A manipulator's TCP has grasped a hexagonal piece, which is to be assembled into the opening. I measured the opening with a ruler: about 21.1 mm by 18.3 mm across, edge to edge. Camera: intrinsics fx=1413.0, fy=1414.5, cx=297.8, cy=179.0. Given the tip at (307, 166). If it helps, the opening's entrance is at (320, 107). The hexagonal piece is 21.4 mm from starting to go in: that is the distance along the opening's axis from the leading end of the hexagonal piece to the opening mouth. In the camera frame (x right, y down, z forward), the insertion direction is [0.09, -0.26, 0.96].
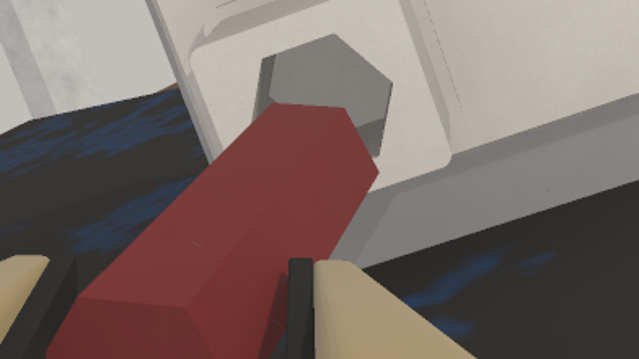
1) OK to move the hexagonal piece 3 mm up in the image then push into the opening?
No. Tilt the hexagonal piece's back end 8° right and 2° up in the image, pivoting on its tip. Roll it 21° counterclockwise, as seen from its back end. Then make that move, and guide it straight in.
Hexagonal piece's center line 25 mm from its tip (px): (256, 232)
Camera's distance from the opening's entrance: 19.5 cm
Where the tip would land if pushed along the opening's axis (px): (319, 127)
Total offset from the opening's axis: 3 mm
